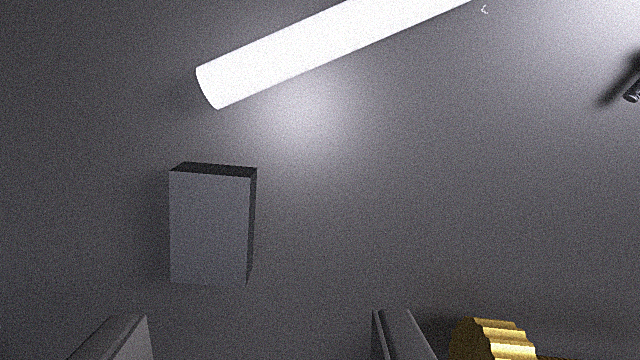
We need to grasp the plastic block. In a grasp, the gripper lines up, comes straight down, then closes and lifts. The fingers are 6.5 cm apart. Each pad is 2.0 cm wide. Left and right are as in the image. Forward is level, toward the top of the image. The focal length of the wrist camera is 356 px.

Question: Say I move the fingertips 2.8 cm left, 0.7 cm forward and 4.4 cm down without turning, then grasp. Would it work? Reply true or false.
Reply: false

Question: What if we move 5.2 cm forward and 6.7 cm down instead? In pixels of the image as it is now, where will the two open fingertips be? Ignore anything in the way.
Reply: [203, 133] and [352, 131]

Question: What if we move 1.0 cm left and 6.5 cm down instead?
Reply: [191, 245] and [329, 243]
